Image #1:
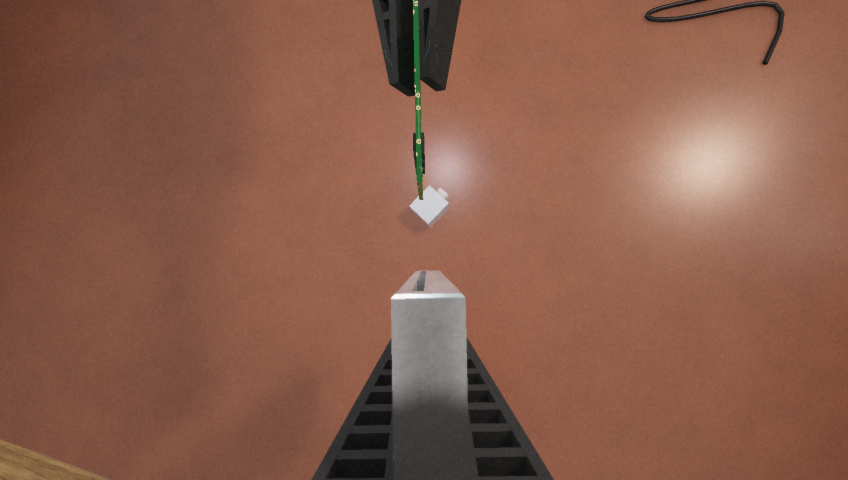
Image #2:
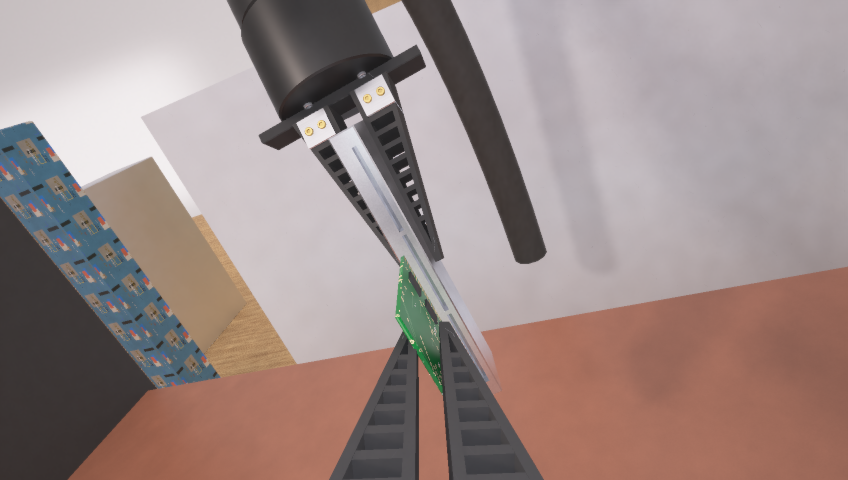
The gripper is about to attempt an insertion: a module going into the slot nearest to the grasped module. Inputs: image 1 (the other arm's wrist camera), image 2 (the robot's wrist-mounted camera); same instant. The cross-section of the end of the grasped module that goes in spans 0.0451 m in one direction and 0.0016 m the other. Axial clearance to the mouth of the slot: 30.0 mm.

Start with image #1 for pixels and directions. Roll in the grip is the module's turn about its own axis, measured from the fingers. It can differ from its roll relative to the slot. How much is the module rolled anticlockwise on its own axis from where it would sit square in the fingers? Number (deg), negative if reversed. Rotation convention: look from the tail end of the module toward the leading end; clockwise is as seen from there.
+26
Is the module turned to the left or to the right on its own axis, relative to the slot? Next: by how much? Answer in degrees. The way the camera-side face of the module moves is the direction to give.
0°
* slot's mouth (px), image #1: (421, 276)
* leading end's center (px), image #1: (420, 192)
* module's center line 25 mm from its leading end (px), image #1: (418, 123)
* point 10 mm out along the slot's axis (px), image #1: (421, 248)
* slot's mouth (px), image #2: (426, 273)
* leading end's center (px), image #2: (427, 298)
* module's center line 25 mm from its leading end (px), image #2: (428, 325)
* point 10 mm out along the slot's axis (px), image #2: (426, 281)
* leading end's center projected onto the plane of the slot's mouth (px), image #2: (425, 273)
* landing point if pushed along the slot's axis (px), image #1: (421, 276)
